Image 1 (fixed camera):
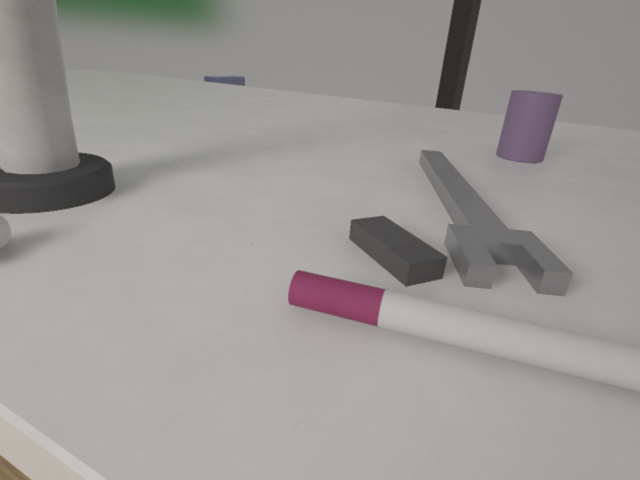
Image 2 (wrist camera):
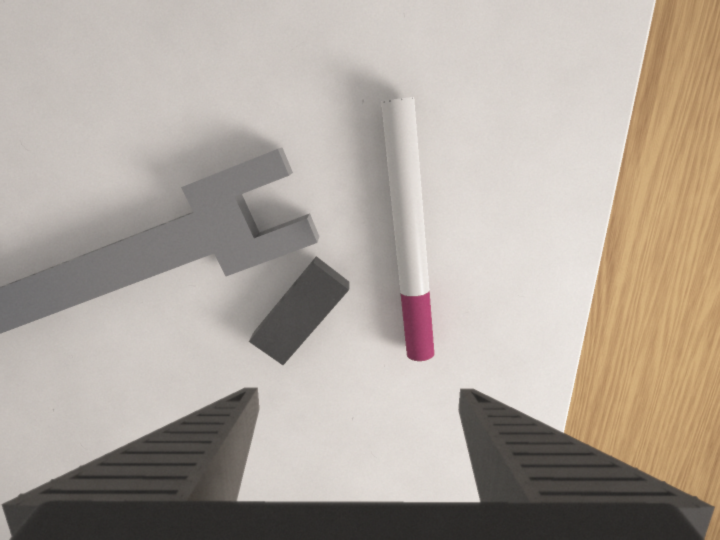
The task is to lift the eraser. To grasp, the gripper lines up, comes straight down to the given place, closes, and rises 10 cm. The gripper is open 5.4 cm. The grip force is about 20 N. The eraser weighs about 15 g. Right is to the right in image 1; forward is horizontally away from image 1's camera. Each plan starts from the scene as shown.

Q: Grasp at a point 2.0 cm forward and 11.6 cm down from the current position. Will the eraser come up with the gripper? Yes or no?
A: No

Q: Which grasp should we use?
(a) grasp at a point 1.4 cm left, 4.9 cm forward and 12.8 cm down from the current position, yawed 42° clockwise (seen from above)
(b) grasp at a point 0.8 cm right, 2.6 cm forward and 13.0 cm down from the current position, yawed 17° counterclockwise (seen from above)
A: (a)

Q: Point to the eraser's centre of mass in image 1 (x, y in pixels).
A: (393, 247)

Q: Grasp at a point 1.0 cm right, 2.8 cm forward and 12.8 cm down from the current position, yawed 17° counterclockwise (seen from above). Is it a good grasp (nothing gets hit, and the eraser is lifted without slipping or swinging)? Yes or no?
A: No

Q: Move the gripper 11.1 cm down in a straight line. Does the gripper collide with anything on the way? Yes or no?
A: No

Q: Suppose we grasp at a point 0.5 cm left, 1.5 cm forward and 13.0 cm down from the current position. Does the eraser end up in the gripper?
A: No

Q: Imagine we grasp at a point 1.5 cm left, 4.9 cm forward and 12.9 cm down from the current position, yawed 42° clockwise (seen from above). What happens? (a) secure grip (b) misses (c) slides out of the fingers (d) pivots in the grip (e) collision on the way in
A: a

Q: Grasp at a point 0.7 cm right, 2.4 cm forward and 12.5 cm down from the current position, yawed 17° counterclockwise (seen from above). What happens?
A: It slips out as the fingers close.

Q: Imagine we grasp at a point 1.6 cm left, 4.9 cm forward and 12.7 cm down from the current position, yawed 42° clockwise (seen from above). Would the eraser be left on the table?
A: No

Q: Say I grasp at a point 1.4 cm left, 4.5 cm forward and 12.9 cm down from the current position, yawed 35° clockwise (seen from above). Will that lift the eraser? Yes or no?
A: Yes
